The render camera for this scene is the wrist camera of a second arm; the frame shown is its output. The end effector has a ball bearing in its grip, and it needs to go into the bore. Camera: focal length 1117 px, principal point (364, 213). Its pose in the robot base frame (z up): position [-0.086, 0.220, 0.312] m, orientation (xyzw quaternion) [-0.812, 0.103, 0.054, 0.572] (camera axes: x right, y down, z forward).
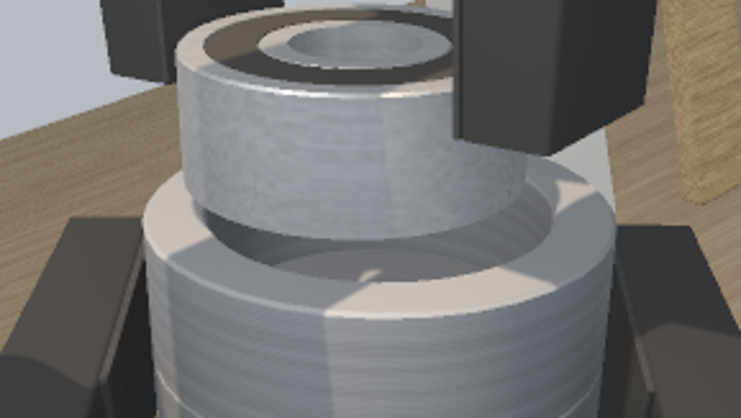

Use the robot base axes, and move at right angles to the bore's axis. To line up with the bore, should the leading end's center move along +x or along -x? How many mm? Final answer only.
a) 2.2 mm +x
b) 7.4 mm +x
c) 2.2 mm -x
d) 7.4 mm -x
a
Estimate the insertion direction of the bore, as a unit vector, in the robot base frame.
[-0.20, 0.07, -0.98]
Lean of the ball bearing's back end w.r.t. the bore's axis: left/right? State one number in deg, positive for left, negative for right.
0
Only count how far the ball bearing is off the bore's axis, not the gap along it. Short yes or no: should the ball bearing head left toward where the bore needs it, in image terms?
No
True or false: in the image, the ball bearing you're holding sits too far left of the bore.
True
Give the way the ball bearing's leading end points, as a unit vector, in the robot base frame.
[-0.20, 0.07, -0.98]
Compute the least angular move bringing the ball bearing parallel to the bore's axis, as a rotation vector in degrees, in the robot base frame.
[0, 0, 0]
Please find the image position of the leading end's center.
(354, 169)
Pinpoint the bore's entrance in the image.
(379, 203)
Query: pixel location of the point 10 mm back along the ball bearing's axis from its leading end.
(355, 71)
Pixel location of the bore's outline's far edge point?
(378, 145)
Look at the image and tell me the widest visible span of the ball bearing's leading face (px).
341 px
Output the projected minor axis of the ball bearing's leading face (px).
123 px
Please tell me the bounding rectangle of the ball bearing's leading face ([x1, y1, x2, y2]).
[183, 116, 525, 239]
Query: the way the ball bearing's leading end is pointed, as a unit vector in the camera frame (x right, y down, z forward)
[-0.01, 0.92, 0.39]
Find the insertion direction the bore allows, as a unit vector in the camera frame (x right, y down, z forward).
[-0.01, 0.92, 0.39]
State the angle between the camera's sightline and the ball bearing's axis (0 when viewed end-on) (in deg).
69°
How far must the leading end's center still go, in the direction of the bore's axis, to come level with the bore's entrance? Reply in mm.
2.8 mm
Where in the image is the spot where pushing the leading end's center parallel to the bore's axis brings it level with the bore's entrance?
(354, 196)
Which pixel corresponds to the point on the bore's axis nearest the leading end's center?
(379, 176)
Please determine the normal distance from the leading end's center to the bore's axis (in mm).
3.1 mm
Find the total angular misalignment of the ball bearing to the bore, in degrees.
0°
